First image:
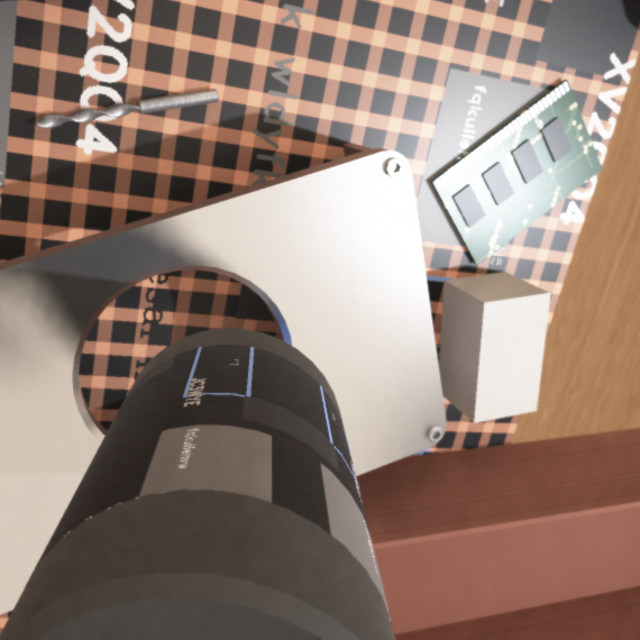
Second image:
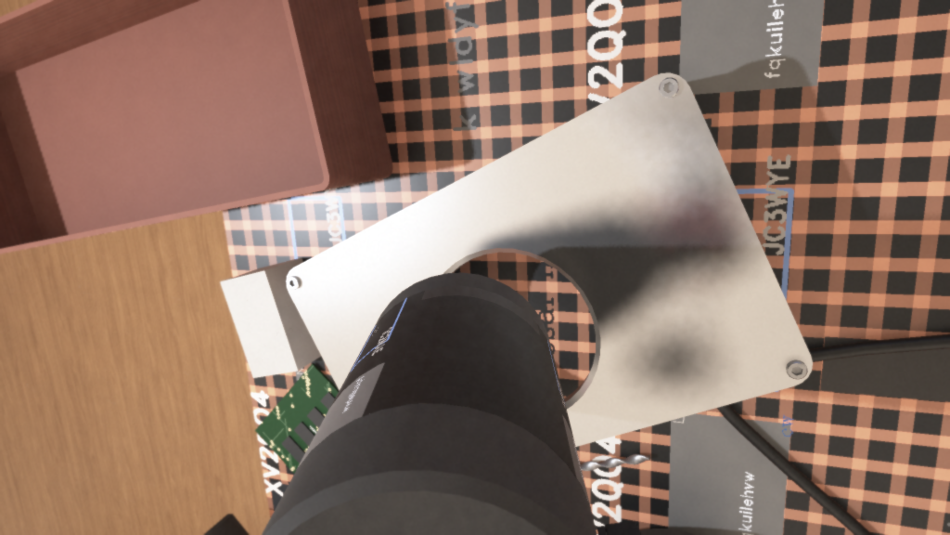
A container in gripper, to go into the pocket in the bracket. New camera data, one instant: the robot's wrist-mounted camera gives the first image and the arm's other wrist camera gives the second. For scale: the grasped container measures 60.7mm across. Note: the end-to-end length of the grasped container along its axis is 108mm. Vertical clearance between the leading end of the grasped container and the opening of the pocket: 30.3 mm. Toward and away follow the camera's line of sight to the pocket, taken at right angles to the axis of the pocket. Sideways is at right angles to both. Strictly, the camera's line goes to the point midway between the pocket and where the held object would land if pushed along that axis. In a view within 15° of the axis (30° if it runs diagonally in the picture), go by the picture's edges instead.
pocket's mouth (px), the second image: (507, 338)
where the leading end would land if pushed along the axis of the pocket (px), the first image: (208, 384)
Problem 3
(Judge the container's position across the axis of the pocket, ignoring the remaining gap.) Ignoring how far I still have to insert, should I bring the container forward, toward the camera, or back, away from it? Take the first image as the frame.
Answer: I should bring it forward.
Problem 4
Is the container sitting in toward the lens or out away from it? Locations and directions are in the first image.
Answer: out
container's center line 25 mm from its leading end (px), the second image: (455, 393)
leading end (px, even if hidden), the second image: (460, 357)
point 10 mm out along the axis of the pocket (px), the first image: (193, 386)
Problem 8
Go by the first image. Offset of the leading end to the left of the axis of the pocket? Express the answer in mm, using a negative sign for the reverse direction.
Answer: -4
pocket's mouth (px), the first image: (187, 373)
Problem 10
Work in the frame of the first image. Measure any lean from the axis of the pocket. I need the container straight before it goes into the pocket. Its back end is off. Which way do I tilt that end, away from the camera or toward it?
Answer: Away from the camera.
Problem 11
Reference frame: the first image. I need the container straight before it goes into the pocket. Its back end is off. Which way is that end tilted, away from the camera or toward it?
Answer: Toward the camera.
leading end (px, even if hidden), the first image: (232, 430)
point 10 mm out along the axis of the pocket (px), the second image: (499, 347)
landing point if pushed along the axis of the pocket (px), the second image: (489, 328)
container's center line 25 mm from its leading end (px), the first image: (226, 474)
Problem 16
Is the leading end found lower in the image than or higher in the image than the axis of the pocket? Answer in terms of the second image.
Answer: higher
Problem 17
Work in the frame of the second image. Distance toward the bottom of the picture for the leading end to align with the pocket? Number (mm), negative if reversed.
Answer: 3
